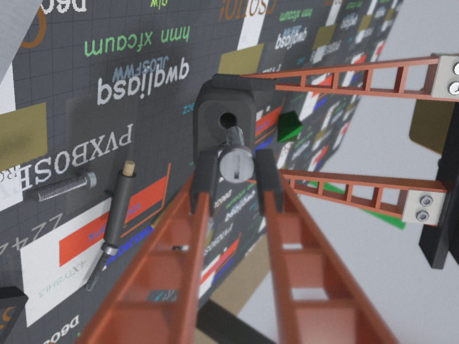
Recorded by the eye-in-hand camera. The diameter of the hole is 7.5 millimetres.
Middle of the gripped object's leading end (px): [234, 133]
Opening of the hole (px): [227, 121]
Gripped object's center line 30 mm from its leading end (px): [236, 162]
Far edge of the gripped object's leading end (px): [234, 140]
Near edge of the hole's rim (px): [228, 113]
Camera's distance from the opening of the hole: 17.3 cm
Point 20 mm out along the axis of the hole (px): [227, 135]
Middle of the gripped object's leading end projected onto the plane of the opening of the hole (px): [234, 116]
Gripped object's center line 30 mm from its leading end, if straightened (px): [234, 162]
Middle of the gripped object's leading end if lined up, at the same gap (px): [227, 138]
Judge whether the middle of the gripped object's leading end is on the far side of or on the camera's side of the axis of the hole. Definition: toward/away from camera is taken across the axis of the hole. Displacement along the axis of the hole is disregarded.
Camera's side
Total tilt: 1 degree
